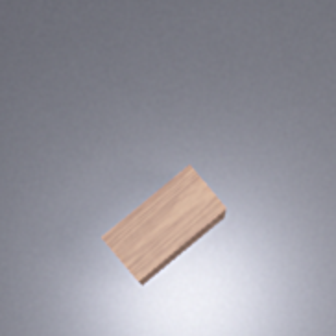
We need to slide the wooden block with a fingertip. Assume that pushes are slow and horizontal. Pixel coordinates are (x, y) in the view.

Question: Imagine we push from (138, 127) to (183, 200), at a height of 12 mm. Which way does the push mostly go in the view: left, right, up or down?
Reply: down

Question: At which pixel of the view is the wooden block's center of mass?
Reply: (165, 227)

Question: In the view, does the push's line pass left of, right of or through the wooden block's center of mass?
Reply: Right of it

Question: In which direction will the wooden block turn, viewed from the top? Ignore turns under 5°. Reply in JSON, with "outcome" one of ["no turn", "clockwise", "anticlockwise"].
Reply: {"outcome": "clockwise"}
